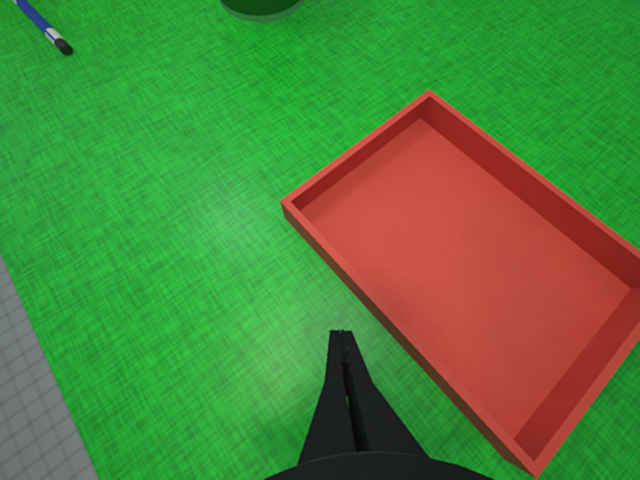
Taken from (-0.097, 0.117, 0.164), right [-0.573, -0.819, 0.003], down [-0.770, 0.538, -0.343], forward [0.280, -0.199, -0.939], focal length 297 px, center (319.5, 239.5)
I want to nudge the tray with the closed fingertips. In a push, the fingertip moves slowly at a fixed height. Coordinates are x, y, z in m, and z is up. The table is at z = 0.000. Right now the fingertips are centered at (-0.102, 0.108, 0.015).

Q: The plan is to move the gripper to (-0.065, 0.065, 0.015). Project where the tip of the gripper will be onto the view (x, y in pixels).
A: (363, 236)

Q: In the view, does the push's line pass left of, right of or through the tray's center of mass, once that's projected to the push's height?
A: Left of it

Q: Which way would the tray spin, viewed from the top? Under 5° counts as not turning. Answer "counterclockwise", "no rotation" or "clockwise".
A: clockwise
